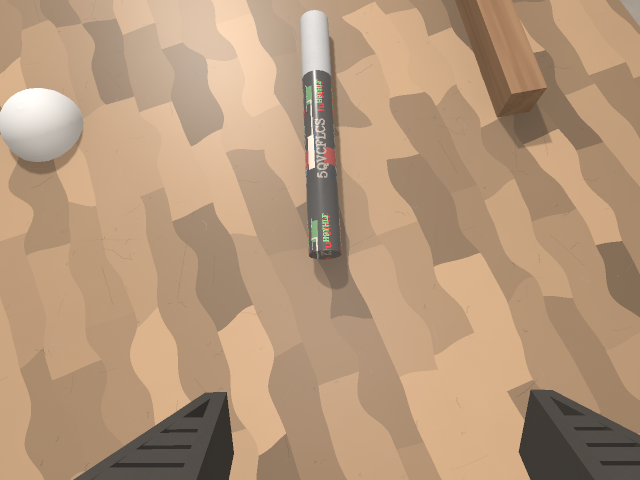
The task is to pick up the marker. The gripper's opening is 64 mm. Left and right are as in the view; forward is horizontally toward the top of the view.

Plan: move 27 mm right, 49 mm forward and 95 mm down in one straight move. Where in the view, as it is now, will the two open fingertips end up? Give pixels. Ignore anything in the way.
(340, 291) and (483, 289)

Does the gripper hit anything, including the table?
No.
